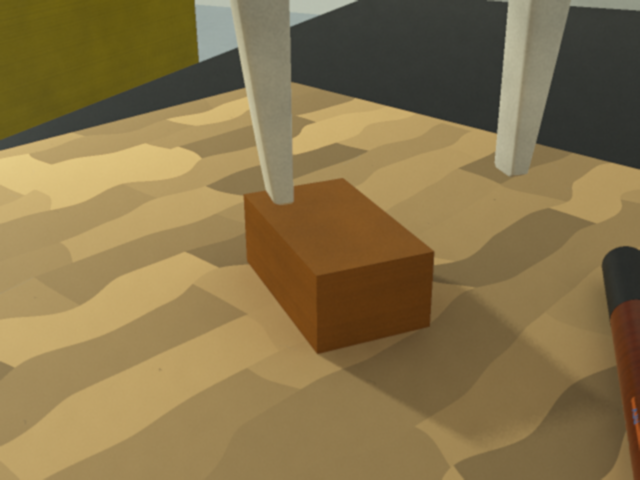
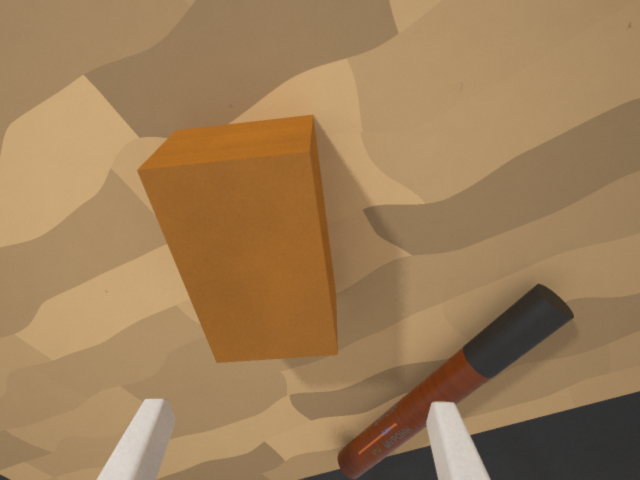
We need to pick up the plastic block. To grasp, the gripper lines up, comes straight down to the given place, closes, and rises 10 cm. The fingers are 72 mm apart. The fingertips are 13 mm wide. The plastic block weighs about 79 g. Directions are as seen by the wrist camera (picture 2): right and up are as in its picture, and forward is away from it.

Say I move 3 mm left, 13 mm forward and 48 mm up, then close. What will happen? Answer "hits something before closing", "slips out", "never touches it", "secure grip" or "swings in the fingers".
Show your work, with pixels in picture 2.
Open fingertips: [178, 238] and [408, 239]
Their height above the table: 15 mm
Way in: clear.
The fingers overlap it by 14 mm from their tips.
Width at the pads: 41 mm
Once gripped, the pads press on it head-on.
Weight: about 79 g
Center of mass: [261, 248], 4 mm horizontally from the middle of where it's gripped
The pads can hold that.
Answer: secure grip

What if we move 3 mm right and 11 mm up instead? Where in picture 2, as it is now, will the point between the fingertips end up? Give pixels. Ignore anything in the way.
[310, 370]

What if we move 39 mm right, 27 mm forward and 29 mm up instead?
[414, 293]
